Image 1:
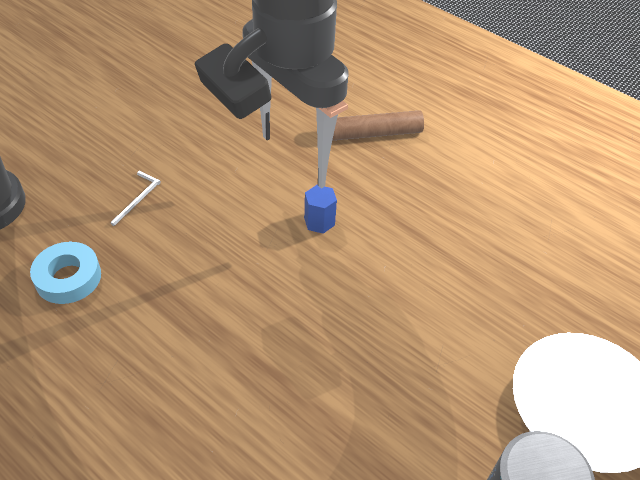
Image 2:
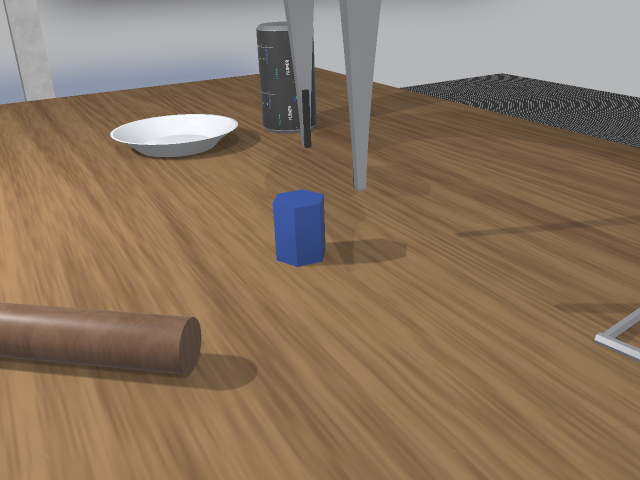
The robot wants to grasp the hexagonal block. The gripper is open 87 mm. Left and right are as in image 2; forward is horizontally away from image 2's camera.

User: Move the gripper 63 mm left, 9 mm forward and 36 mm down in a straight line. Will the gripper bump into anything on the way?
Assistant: No
